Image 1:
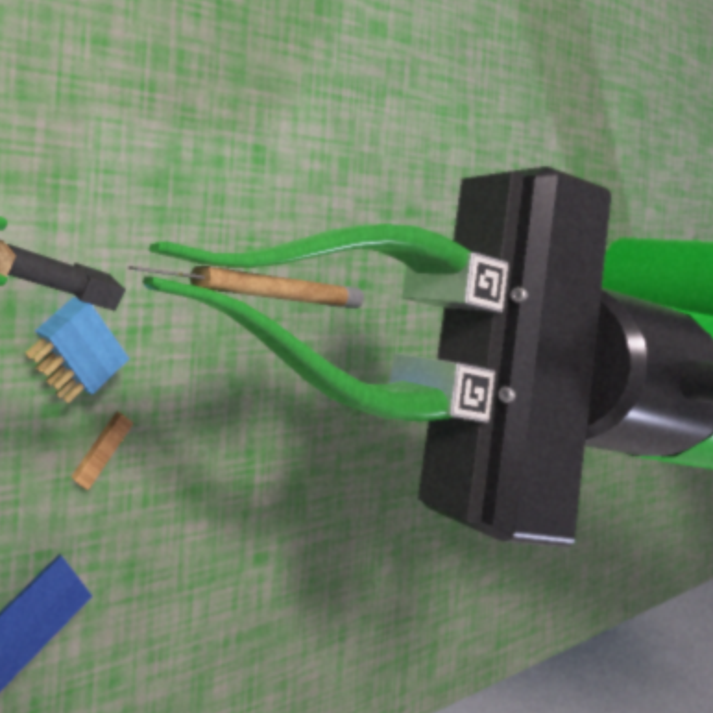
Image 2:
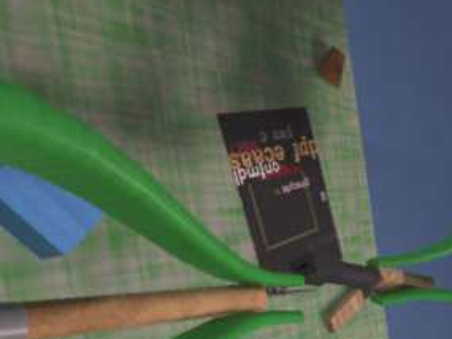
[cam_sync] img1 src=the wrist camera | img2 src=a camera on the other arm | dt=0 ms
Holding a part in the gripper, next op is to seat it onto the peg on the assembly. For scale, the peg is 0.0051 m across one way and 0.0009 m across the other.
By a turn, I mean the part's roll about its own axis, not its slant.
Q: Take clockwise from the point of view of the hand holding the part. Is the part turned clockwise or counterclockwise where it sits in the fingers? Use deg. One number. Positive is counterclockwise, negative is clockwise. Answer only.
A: -22.9

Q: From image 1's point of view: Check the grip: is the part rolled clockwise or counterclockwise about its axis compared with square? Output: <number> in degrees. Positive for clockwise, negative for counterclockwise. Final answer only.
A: 22.9
